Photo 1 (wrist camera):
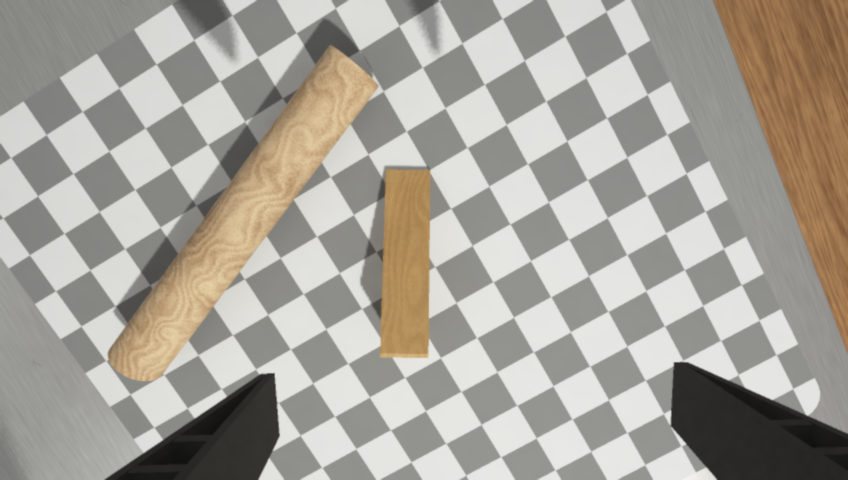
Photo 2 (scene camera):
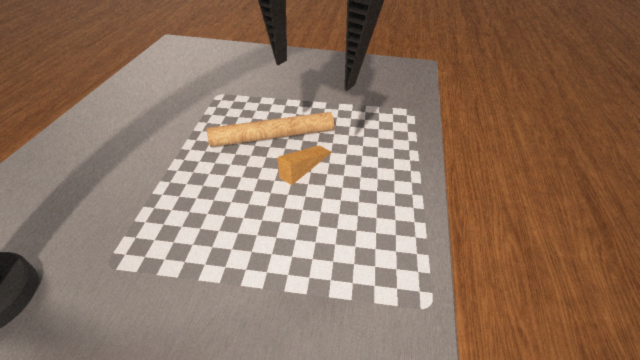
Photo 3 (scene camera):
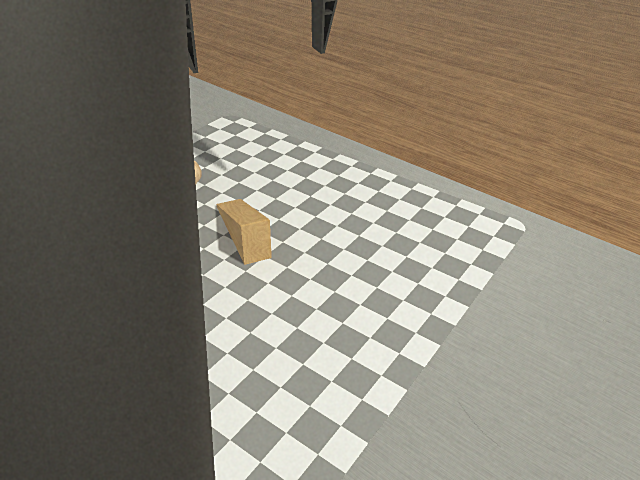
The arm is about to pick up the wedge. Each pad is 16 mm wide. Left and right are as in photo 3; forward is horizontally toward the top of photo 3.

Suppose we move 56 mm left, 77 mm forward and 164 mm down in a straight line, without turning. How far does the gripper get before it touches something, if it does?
About 142 mm
